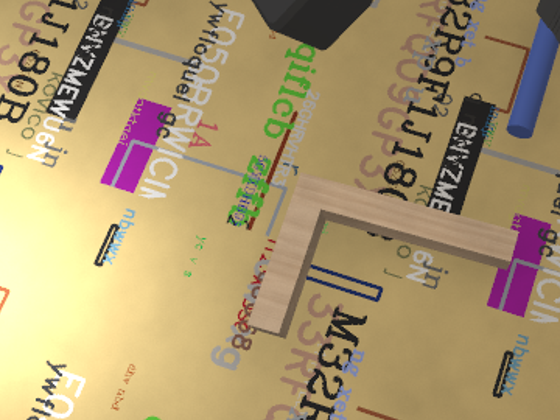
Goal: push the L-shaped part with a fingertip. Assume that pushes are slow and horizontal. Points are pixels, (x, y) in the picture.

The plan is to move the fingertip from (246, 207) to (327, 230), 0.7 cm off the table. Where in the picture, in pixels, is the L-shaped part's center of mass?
(362, 239)

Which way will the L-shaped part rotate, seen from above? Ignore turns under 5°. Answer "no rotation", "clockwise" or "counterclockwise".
no rotation
